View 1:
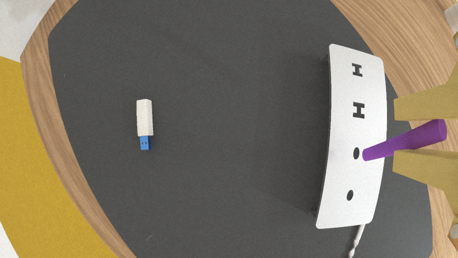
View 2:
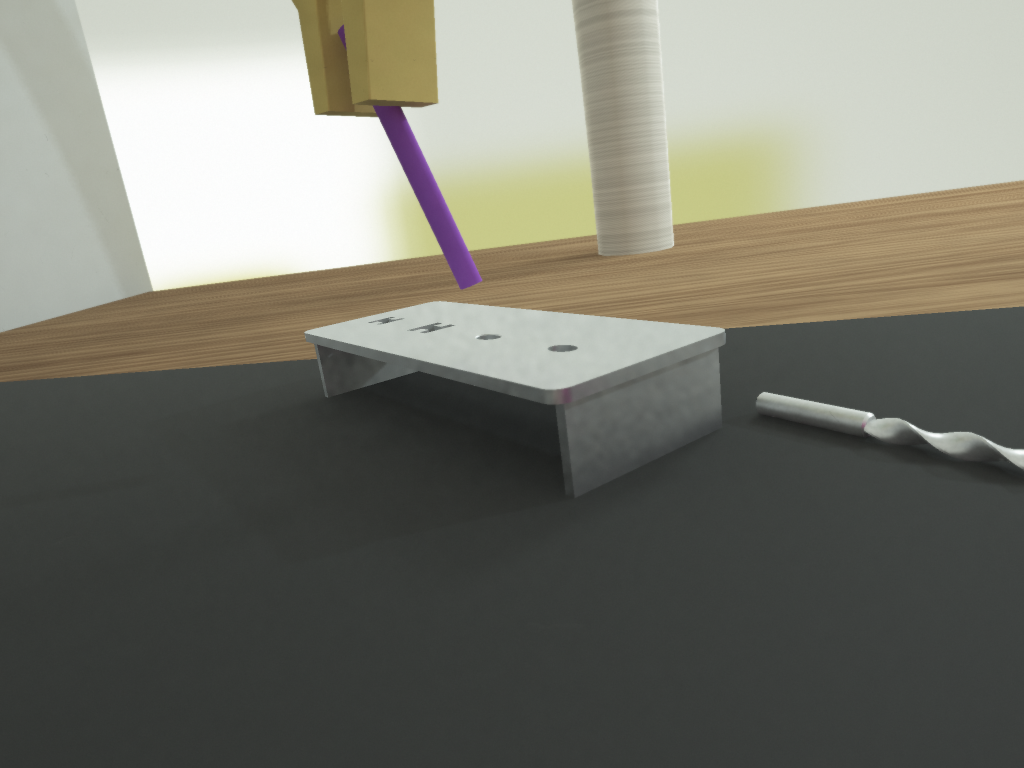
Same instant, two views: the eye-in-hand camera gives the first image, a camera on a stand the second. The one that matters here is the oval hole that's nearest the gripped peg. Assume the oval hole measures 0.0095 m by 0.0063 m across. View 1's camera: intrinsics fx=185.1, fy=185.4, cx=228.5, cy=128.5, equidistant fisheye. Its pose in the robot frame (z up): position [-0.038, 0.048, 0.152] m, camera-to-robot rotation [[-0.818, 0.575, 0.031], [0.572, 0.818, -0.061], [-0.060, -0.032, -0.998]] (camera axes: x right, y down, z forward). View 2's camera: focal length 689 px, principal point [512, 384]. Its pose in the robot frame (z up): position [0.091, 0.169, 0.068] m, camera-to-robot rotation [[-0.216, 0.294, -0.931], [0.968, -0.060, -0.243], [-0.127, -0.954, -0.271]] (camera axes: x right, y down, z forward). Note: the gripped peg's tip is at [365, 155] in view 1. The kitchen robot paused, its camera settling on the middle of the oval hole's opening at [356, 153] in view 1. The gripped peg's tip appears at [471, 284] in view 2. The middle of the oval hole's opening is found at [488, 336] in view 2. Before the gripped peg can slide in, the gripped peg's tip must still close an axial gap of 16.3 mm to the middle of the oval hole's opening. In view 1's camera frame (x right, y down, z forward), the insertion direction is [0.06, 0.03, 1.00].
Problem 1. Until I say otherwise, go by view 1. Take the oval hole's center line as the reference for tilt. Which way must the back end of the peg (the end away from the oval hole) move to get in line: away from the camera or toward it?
Away from the camera
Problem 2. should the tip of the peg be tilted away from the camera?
no
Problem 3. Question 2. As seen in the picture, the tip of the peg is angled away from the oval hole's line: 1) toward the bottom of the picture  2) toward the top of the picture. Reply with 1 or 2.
1
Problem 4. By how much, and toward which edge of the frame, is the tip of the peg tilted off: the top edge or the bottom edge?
10° toward the bottom edge
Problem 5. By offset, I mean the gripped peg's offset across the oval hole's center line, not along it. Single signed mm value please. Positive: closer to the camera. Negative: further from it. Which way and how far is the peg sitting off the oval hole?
3
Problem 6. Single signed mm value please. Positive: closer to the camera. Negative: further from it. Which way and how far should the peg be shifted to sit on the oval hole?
-3
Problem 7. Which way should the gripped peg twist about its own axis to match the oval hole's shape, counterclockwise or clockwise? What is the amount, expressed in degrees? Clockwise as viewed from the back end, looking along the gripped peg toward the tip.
clockwise, 5 deg
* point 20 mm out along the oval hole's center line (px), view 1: [372, 155]
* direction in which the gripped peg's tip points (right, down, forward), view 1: [0.27, 0.24, 0.93]
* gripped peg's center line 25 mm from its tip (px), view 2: [433, 204]
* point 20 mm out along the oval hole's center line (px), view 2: [479, 270]
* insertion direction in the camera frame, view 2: [0.13, 0.95, 0.27]
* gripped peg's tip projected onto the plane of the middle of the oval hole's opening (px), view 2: [479, 339]
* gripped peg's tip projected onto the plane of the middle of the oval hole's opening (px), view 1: [353, 153]
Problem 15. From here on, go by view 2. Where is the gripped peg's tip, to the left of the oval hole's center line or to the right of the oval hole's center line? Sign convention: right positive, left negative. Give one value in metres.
-0.003
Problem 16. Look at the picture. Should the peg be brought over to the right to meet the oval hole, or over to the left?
right
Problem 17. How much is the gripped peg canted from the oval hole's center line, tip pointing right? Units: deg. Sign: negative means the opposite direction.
17
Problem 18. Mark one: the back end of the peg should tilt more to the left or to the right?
right
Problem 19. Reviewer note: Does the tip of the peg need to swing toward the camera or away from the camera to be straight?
The tip needs to swing 2° away from the camera.
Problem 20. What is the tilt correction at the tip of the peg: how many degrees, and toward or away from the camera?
2° away from the camera
